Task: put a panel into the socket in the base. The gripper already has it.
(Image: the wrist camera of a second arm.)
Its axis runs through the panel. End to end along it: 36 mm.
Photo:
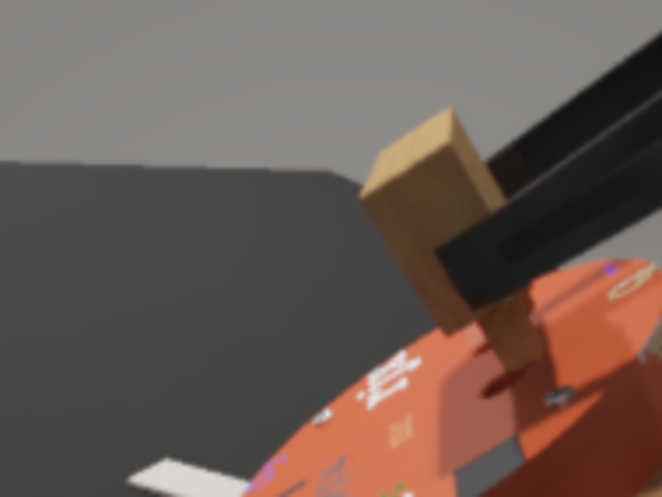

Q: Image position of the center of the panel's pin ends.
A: [522, 337]

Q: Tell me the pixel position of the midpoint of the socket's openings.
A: [495, 361]

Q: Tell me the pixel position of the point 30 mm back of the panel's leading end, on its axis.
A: [429, 181]

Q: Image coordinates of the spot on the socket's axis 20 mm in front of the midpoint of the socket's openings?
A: [434, 266]

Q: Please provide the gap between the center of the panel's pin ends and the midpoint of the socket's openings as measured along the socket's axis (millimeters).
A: 3.0 mm

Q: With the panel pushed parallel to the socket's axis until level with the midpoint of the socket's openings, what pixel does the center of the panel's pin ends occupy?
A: [531, 352]

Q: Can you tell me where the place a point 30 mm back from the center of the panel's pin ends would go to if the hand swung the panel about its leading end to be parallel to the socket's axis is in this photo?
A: [426, 183]

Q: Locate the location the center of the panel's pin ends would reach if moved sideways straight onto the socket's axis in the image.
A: [486, 347]

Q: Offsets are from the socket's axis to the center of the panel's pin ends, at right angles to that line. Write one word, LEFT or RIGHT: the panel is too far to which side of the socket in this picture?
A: RIGHT

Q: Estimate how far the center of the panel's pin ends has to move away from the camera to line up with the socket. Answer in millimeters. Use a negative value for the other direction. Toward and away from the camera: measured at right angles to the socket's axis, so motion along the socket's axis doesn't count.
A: 6.8

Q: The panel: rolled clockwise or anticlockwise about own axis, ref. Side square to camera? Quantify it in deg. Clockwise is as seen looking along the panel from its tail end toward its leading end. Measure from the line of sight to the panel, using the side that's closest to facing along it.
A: Clockwise, 6 deg
